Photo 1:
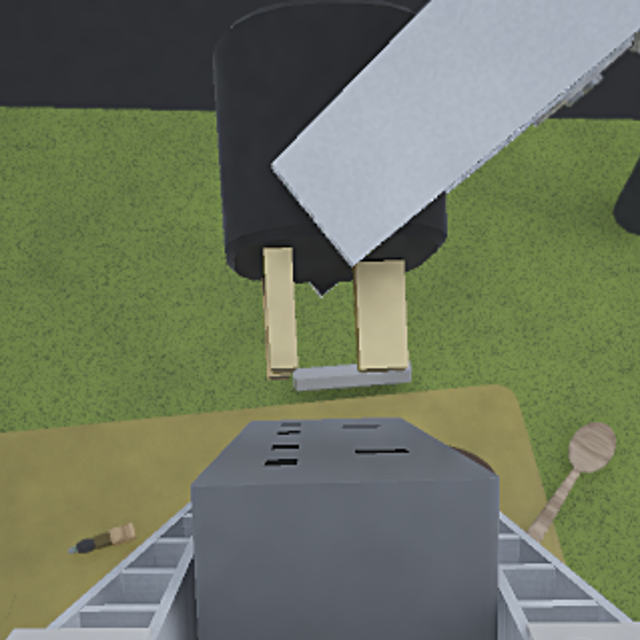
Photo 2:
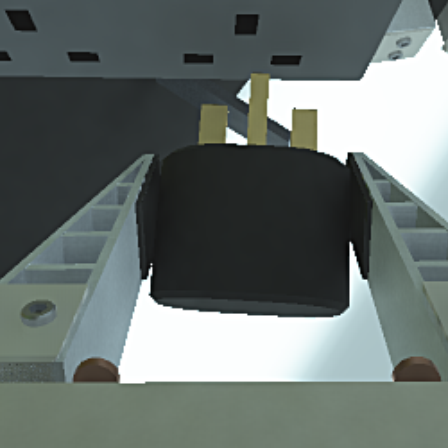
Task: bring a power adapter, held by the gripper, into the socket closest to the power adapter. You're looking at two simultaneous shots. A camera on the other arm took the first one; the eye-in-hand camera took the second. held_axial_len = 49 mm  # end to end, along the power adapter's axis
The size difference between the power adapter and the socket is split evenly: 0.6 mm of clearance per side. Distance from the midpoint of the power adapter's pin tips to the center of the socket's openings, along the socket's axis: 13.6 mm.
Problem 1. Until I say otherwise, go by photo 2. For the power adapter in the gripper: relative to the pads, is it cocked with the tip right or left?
right
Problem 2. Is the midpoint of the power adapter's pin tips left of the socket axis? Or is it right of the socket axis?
right
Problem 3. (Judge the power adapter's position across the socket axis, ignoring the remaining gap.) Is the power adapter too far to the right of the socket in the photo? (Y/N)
Y
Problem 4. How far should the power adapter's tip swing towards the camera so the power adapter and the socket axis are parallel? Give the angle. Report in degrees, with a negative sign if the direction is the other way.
-1
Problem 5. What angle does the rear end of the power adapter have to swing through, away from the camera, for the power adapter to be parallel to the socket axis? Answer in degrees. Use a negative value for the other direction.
-1
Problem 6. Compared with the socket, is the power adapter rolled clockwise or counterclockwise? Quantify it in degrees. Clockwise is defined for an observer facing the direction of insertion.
counterclockwise, 4°
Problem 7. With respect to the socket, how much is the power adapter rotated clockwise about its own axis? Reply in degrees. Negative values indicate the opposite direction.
-4
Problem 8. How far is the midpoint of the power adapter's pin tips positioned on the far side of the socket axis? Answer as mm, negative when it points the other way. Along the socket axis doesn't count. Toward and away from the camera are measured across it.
0.1
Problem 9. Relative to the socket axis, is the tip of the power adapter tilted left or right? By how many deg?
right, 4°
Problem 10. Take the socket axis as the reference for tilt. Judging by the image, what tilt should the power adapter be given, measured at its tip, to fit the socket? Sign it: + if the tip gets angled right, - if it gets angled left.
-4°
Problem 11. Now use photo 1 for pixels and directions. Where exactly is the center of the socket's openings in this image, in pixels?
(338, 452)
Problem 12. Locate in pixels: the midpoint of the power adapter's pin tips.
(338, 373)
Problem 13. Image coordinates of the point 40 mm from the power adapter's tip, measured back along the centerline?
(325, 123)
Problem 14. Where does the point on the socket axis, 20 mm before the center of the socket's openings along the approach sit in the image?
(335, 335)
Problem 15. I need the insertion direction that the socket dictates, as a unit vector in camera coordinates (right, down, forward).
[0.02, 0.99, 0.16]
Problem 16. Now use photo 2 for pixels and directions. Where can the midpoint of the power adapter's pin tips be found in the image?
(260, 93)
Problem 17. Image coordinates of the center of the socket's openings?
(244, 41)
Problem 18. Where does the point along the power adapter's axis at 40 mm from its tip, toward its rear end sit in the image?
(250, 265)
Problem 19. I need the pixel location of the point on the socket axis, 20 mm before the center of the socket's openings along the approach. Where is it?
(245, 118)
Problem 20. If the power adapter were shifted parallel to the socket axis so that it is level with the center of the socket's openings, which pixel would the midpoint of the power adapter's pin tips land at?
(259, 41)
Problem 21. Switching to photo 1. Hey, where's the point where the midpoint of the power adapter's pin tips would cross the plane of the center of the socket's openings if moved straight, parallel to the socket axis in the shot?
(339, 454)
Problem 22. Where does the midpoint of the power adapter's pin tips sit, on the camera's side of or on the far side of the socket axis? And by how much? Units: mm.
camera's side, 3.5 mm
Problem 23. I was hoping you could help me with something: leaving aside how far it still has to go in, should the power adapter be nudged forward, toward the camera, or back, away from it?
back
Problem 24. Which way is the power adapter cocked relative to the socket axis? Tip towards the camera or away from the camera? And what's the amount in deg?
towards, 4°
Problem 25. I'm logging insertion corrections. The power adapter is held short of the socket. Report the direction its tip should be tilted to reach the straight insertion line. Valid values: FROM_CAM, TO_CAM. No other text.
FROM_CAM
